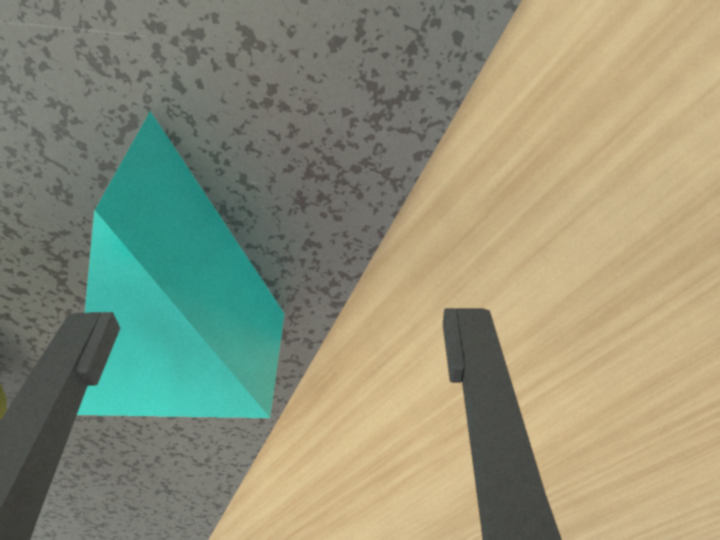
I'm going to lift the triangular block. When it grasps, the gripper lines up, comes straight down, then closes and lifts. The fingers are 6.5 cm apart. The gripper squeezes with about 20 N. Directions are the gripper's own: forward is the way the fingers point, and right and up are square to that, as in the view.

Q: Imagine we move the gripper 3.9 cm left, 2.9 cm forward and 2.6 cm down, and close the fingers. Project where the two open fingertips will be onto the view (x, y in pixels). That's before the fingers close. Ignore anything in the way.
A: (39, 304) and (279, 301)

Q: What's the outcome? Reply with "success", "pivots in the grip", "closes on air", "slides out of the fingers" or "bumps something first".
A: success
